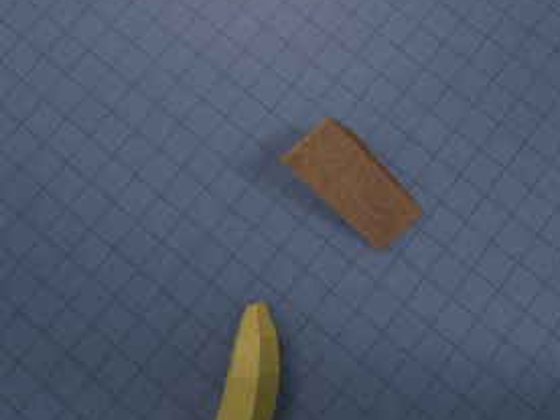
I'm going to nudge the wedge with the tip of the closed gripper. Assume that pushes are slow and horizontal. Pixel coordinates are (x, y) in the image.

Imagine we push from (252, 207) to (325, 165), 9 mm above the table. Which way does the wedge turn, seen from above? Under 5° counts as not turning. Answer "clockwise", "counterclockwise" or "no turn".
clockwise
